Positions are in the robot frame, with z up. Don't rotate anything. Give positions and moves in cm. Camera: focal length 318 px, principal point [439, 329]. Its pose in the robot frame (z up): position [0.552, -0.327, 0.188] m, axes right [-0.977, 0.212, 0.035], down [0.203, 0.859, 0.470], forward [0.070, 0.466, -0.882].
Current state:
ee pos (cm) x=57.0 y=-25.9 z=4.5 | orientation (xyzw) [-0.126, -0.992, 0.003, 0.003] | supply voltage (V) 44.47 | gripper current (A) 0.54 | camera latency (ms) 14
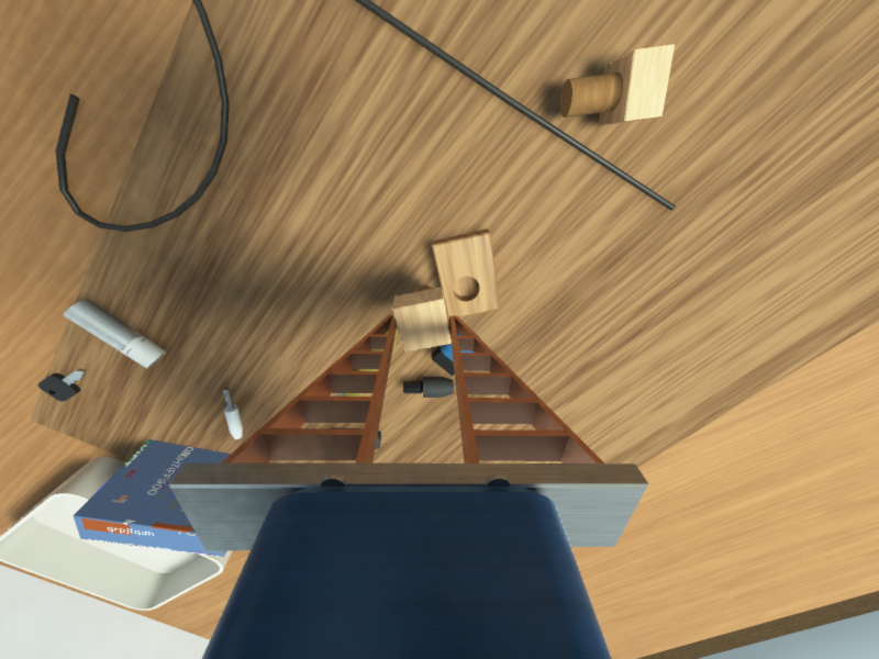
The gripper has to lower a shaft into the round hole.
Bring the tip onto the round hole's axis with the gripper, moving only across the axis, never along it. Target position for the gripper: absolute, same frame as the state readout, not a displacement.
x=54.5 y=-25.6 z=4.5

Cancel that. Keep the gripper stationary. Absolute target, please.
x=57.0 y=-25.9 z=4.5
